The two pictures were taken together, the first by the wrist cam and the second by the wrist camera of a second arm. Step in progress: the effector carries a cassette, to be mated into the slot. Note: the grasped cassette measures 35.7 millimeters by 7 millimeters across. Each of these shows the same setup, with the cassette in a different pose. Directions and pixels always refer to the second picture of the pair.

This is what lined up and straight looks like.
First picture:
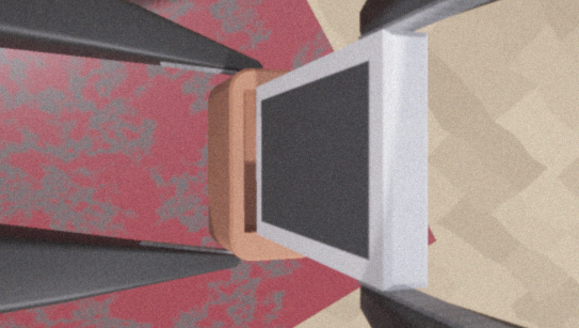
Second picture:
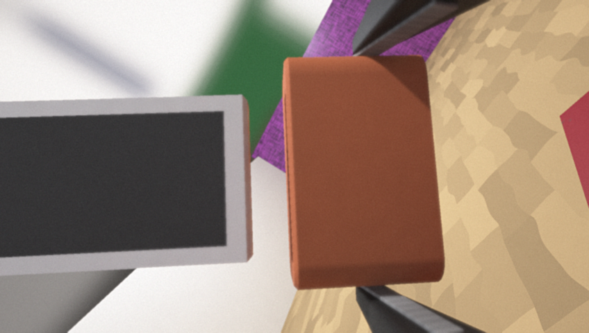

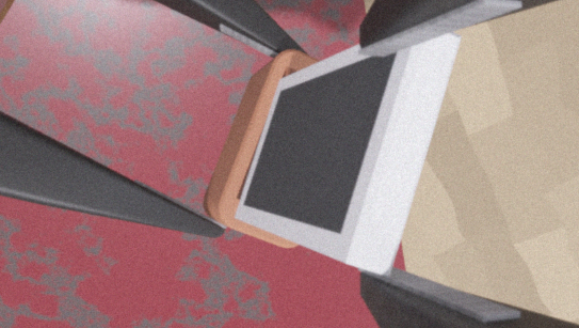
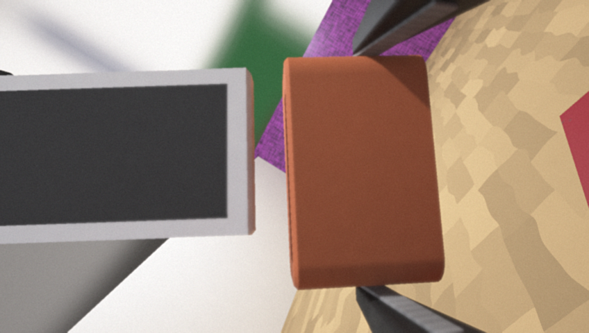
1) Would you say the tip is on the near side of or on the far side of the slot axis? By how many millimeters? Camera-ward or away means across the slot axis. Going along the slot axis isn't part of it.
1.4 mm to the near side
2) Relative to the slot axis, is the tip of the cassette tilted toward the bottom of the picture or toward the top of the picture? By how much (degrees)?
0 degrees
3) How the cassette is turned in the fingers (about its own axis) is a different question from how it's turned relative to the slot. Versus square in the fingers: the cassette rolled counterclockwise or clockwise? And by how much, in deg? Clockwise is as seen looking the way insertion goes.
19 degrees clockwise
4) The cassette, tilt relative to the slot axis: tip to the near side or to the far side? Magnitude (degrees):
3 degrees to the near side
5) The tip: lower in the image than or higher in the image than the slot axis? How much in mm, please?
5.7 mm higher
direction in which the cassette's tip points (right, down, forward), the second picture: [1.00, -0.03, 0.01]
